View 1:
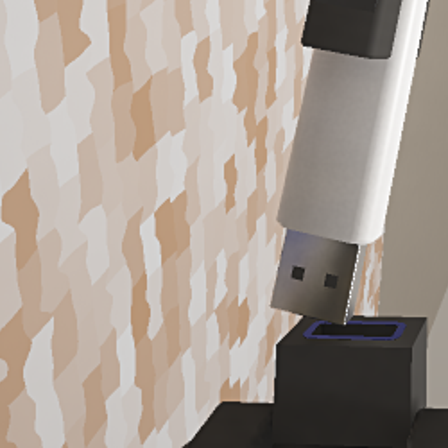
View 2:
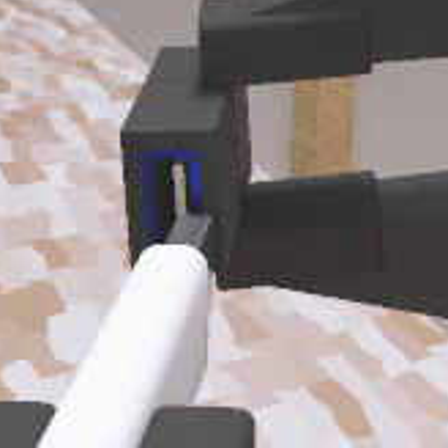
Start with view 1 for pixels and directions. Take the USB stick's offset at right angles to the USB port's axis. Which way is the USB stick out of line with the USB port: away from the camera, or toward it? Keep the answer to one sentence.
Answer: It is out of line toward the camera.

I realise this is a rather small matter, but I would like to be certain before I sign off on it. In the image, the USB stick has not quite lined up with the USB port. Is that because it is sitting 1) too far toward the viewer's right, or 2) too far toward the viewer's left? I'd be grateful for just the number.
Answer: 2

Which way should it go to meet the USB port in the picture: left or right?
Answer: Right

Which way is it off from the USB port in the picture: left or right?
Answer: Left

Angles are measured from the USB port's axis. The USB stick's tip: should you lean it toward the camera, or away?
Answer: toward

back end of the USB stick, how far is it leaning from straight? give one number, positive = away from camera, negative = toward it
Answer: -3°

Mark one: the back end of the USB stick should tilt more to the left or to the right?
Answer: left

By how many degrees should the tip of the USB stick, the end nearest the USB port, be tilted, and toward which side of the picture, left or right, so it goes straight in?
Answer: 10° to the right

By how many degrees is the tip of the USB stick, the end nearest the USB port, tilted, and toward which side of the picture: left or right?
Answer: 10° to the left
